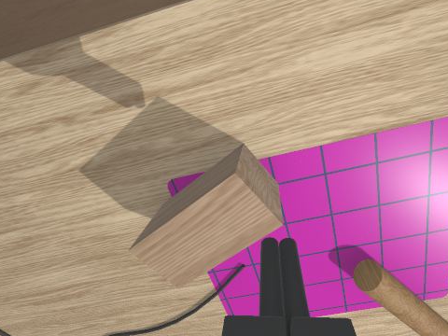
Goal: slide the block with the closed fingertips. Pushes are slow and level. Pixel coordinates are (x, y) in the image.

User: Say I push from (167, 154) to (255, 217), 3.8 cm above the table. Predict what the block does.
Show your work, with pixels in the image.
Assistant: In the image, it goes mostly right.
The center of mass is at (212, 213). Projected to the push's height, it's at (210, 219).
The push's line passes above the center of mass.
Pushing right, above the center of mass, turns it clockwise.
Answer: It slides, and turns clockwise by about 50° (seen from above).
